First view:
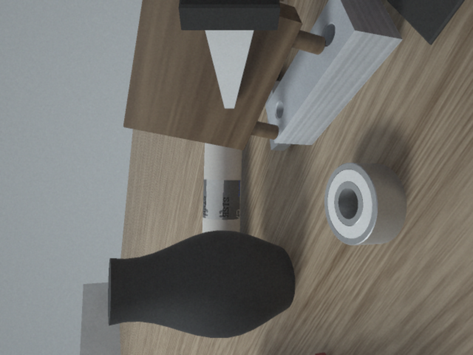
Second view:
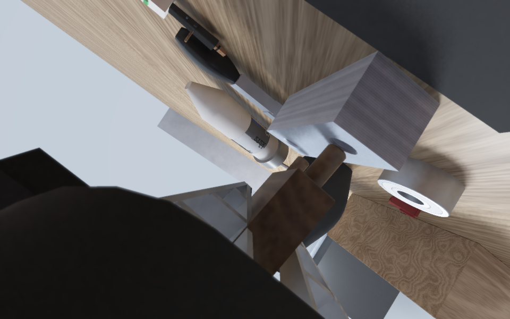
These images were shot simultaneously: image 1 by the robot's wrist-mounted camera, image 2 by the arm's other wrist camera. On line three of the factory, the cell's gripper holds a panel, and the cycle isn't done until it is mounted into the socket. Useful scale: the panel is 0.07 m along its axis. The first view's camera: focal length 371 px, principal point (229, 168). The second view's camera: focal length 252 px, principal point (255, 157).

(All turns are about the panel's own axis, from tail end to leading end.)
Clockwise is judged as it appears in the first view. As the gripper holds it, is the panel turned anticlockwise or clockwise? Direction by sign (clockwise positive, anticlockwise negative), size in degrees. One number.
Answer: -12.3
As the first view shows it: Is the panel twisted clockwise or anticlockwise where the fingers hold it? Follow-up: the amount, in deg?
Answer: anticlockwise, 12.3°
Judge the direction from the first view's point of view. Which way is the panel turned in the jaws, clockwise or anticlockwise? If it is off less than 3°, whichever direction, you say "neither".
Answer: anticlockwise
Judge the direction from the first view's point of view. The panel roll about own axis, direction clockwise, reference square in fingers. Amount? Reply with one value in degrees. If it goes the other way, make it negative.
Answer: -12.3
